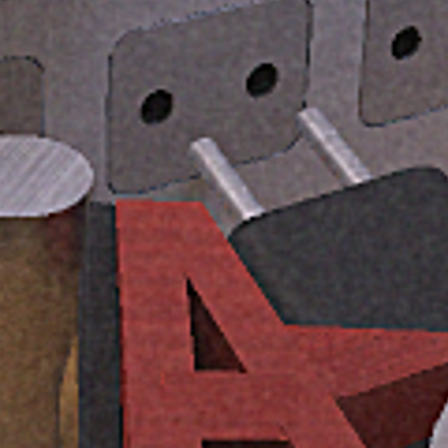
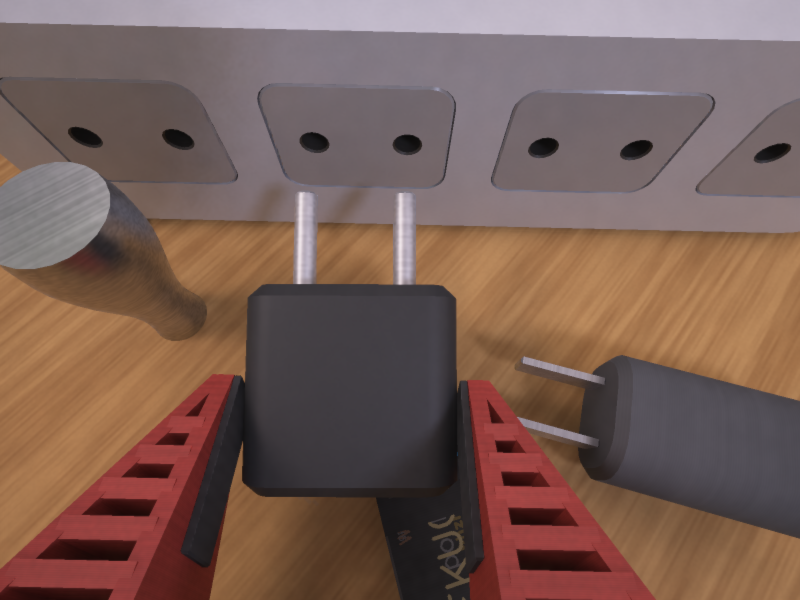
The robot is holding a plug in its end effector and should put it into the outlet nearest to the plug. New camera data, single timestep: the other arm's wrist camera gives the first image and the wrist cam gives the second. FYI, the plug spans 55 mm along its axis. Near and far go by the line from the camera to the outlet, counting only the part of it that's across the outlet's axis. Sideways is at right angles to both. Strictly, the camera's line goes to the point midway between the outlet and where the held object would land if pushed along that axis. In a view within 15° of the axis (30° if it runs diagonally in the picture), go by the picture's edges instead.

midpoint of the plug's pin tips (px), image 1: (252, 130)
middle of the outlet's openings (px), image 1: (210, 94)
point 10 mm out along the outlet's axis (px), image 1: (246, 123)
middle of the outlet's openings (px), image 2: (360, 144)
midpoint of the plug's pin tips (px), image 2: (355, 193)
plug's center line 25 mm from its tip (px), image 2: (354, 322)
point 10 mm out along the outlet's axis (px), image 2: (358, 184)
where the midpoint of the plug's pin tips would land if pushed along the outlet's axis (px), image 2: (359, 143)
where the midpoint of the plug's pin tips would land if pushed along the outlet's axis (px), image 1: (208, 93)
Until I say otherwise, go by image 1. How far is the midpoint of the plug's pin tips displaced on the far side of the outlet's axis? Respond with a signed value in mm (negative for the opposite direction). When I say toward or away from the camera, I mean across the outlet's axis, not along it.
-0.4
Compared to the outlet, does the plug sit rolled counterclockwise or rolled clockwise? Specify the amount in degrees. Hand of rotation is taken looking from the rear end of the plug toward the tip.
0 deg
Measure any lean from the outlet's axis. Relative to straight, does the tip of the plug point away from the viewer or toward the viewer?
toward
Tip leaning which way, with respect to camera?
Toward the camera.
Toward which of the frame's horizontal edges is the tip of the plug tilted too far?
Toward the top edge
